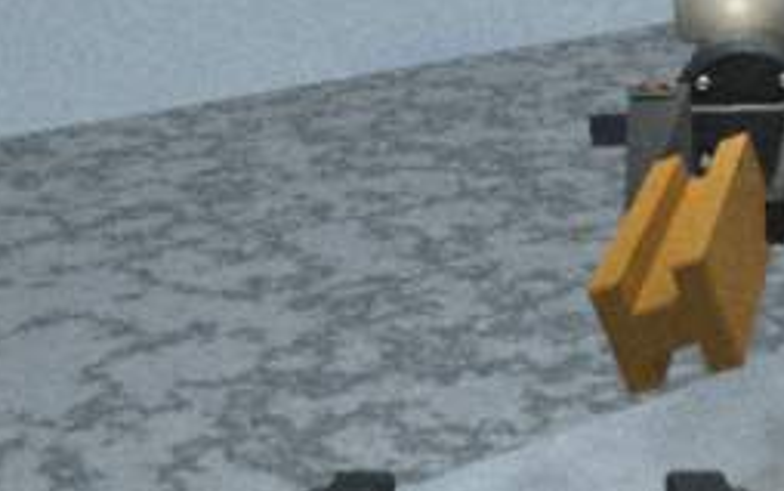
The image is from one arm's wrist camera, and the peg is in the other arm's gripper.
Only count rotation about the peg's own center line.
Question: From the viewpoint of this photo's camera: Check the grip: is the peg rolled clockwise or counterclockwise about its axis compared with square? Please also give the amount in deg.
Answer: counterclockwise, 17 degrees

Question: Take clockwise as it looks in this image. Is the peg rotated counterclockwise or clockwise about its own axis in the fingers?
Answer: counterclockwise
